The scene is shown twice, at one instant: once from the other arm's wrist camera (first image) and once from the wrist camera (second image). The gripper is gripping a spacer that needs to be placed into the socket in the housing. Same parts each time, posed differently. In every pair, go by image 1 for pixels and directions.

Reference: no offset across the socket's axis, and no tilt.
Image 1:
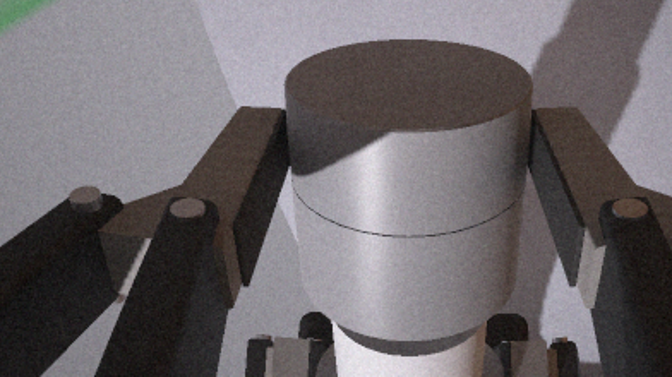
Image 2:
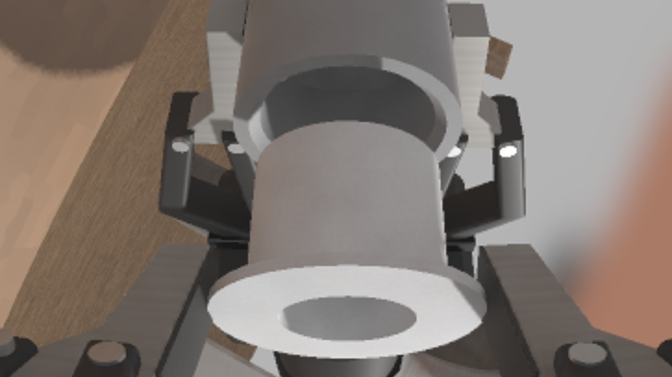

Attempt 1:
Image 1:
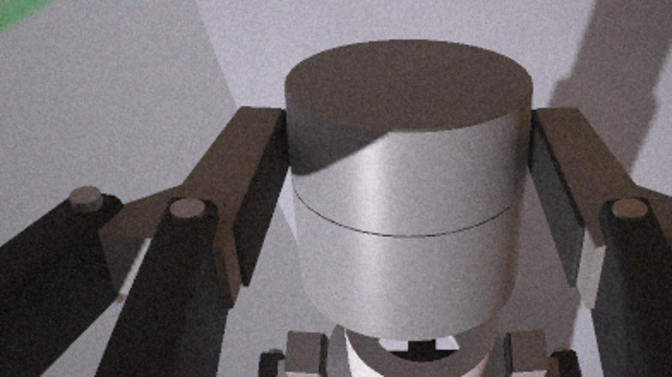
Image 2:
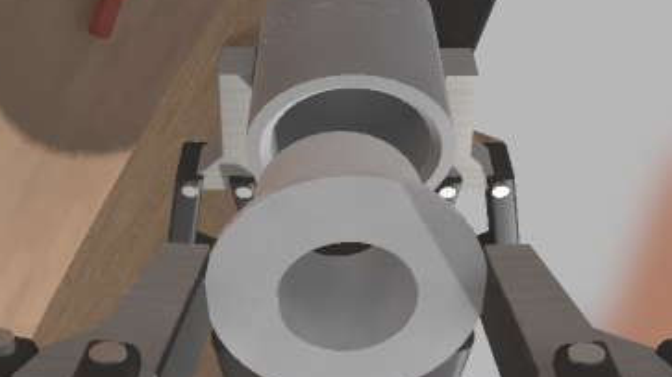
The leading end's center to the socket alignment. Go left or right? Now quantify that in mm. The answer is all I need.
2.6 mm left
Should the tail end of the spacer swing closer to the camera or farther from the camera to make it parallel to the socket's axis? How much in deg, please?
21 degrees closer
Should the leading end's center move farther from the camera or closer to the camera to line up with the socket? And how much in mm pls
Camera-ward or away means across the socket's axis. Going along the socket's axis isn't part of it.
0.1 mm farther
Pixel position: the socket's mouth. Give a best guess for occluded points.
(409, 267)
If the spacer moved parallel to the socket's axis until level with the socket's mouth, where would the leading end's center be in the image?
(421, 267)

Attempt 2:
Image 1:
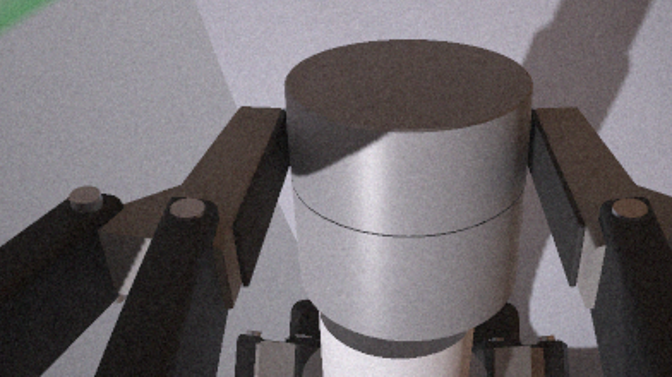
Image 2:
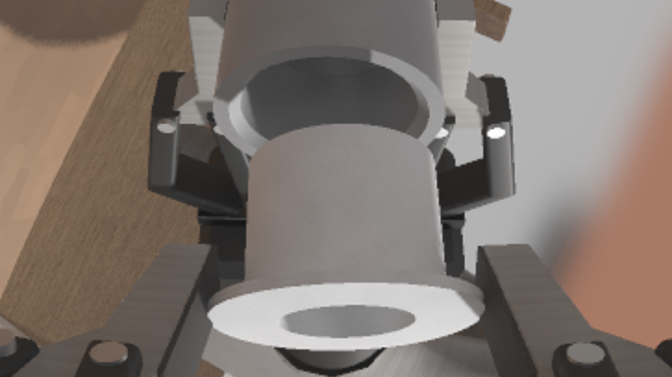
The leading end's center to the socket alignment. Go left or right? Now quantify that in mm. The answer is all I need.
2.5 mm right
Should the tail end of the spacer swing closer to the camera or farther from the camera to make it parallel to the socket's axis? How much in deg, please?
2 degrees farther
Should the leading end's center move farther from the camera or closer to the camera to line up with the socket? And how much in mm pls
0.0 mm
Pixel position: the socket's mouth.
(409, 267)
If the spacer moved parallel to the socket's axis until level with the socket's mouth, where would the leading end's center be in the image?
(396, 267)

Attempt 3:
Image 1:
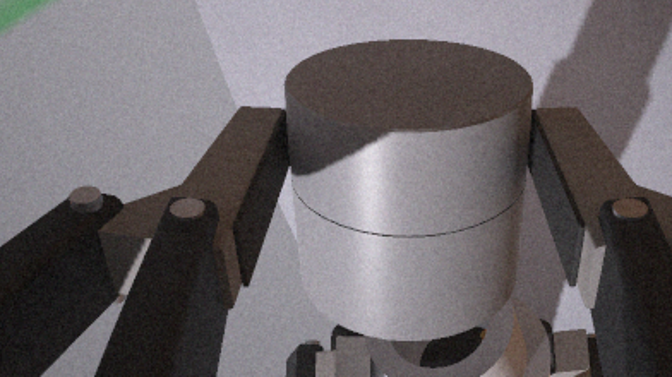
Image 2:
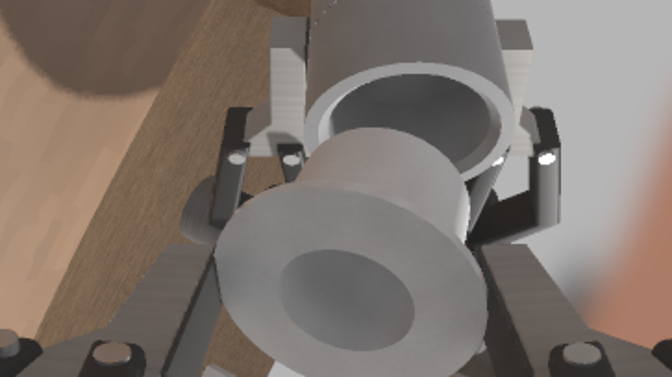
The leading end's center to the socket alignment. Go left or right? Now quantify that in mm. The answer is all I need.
6.1 mm left
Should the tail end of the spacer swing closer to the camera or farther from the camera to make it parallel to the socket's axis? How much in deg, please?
22 degrees closer
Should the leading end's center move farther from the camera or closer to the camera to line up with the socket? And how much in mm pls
0.2 mm closer
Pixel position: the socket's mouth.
(409, 267)
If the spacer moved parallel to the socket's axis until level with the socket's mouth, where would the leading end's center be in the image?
(439, 267)

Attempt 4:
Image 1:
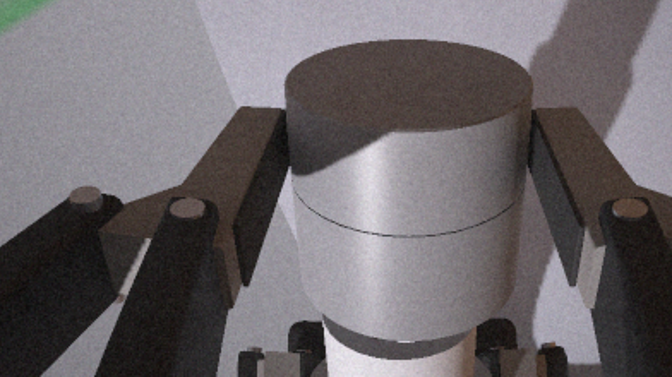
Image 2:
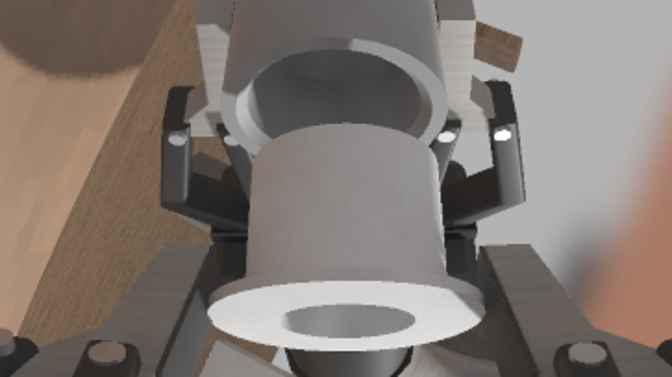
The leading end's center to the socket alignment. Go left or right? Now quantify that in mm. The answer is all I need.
2.0 mm right
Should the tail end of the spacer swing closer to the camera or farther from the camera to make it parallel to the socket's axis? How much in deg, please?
5 degrees farther
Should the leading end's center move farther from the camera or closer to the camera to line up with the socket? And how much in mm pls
0.8 mm closer
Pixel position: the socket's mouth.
(409, 267)
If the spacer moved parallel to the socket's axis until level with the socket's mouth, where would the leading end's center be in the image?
(399, 265)
